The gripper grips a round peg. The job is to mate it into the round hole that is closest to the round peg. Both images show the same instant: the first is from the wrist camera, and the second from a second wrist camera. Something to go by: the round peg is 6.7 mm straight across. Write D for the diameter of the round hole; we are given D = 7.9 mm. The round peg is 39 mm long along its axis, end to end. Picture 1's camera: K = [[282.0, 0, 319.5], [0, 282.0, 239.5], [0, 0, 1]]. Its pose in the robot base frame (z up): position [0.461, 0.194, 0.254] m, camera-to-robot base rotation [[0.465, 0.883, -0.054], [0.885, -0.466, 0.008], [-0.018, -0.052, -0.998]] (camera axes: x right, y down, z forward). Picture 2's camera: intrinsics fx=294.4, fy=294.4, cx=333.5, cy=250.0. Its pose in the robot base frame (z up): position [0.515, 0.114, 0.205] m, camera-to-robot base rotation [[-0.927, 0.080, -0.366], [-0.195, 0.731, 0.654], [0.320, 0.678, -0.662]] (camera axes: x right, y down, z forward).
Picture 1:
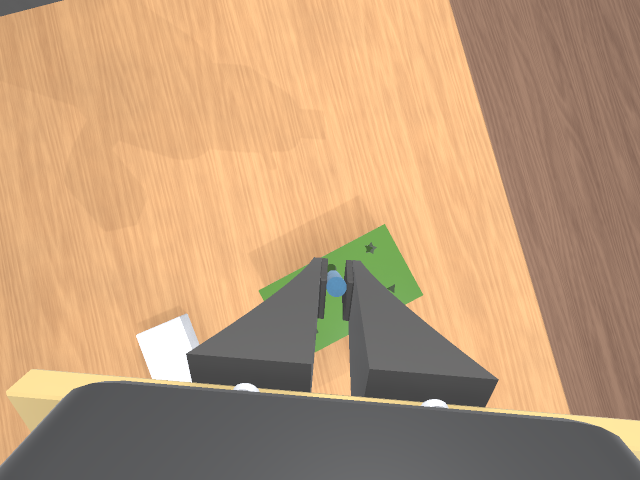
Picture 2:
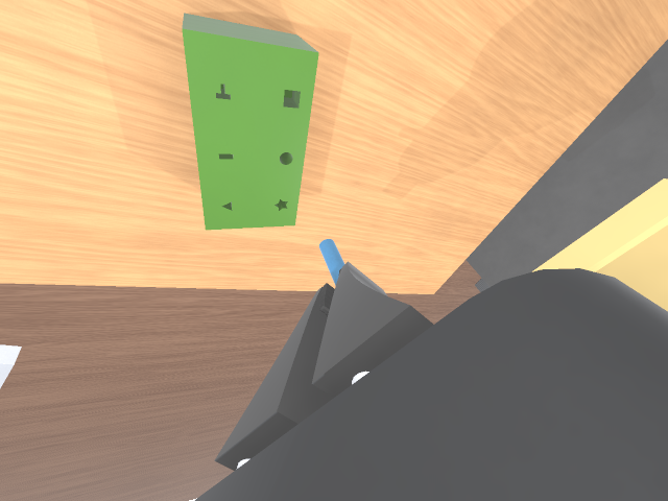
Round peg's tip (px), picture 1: (333, 277)
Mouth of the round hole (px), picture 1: (331, 269)
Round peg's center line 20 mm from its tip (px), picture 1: (334, 281)
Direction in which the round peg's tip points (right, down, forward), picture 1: [0.02, 0.05, 1.00]
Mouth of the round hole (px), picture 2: (286, 158)
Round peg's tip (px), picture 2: (326, 244)
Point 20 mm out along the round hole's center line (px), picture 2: (293, 175)
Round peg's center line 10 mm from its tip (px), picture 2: (334, 261)
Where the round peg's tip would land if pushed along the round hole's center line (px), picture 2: (287, 157)
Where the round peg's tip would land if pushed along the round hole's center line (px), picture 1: (330, 269)
